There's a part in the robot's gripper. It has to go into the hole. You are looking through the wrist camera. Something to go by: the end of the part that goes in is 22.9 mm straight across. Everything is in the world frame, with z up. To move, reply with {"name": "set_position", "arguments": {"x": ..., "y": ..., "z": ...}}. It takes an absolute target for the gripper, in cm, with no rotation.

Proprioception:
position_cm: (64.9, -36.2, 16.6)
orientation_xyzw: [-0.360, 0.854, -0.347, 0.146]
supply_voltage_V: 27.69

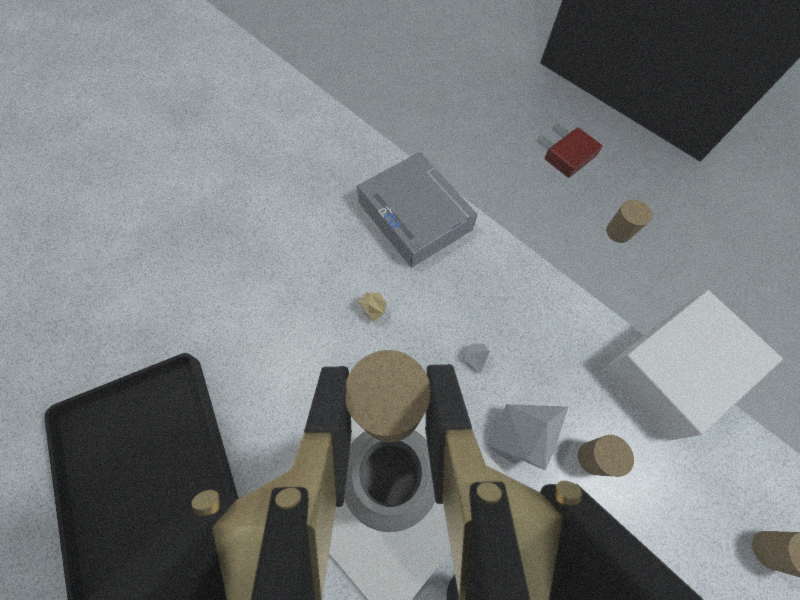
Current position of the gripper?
(64.9, -36.2, 16.6)

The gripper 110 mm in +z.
{"name": "set_position", "arguments": {"x": 64.9, "y": -36.2, "z": 27.6}}
